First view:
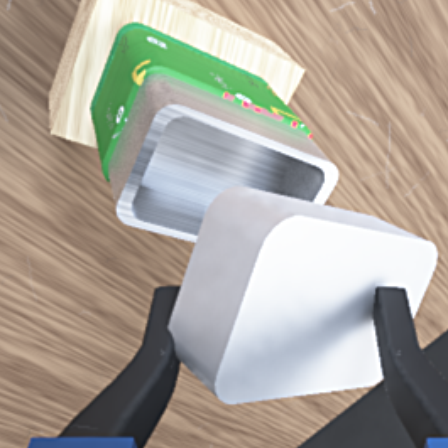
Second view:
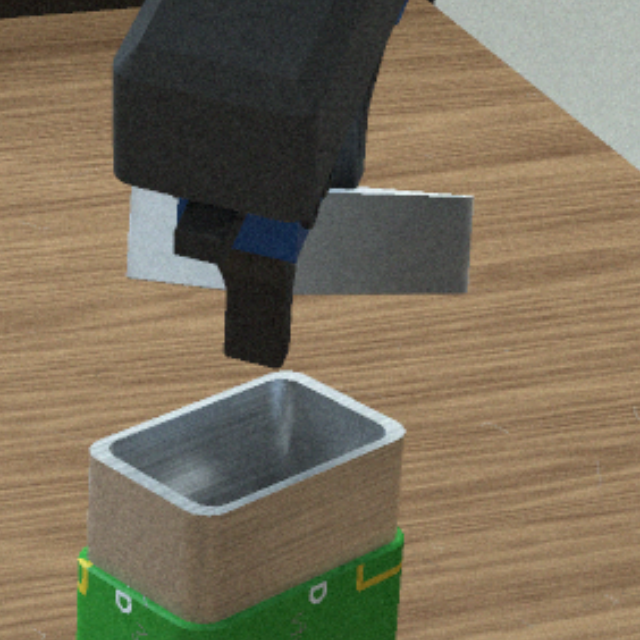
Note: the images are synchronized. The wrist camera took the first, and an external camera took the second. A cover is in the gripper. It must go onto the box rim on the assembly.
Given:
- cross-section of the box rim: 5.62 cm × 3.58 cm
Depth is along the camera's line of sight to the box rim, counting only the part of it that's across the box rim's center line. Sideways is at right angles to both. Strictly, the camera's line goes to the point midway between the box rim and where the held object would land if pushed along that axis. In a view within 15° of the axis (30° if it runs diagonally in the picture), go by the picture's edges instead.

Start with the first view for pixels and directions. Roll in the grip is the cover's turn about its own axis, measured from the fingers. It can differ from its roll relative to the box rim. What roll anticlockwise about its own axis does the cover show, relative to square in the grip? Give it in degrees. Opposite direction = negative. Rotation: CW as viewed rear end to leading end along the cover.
-25.5
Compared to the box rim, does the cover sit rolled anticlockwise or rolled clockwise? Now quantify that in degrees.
Anticlockwise, 0.3°
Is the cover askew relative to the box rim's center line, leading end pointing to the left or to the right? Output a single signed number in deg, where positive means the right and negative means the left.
-21.5
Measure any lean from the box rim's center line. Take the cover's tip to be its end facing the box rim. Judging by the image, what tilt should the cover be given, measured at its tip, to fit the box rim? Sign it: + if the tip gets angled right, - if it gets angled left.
21.5°
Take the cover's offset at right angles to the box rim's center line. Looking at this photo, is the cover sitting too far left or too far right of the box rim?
It's sitting too far right.
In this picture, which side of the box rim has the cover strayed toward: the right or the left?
It has strayed toward the right.
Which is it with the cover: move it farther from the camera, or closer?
Move it closer to the camera, 8.0 mm.
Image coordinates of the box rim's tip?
(232, 193)
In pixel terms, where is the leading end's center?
(286, 280)
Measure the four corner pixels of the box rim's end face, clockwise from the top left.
(162, 97), (344, 168), (286, 265), (110, 220)
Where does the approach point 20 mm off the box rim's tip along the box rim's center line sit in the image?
(254, 232)
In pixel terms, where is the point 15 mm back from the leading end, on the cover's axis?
(330, 307)
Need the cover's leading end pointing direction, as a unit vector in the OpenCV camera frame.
[-0.64, -0.38, 0.67]
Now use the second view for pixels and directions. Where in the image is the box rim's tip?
(248, 439)
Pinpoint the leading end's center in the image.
(298, 285)
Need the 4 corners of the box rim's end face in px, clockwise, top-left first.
(77, 448), (288, 366), (416, 431), (204, 521)
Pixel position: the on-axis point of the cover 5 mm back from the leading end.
(300, 259)
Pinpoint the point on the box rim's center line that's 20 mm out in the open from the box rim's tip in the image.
(254, 347)
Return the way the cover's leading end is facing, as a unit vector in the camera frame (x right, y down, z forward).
[-0.06, 1.00, 0.07]
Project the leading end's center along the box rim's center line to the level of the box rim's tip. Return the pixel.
(289, 436)
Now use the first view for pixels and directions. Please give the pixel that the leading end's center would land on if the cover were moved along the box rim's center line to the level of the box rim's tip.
(248, 211)
